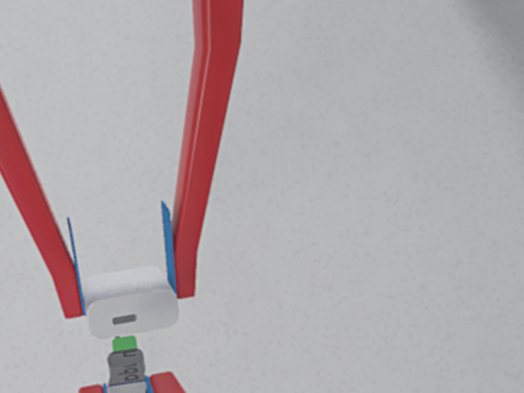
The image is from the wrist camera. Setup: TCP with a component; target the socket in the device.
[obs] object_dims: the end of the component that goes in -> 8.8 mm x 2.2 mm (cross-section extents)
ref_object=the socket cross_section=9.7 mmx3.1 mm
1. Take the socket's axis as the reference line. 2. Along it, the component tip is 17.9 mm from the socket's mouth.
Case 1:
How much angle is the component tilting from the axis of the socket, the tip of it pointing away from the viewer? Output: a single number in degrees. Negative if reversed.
0
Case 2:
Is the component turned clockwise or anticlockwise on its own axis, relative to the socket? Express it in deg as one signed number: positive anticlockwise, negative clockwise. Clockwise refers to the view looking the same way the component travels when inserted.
1
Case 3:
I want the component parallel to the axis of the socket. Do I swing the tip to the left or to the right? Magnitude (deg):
6° left
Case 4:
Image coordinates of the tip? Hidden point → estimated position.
[124, 338]
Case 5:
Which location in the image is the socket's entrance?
[124, 319]
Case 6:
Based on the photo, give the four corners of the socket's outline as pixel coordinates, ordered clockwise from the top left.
[111, 317], [136, 313], [137, 321], [112, 325]
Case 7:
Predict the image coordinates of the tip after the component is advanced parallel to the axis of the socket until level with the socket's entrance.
[117, 320]
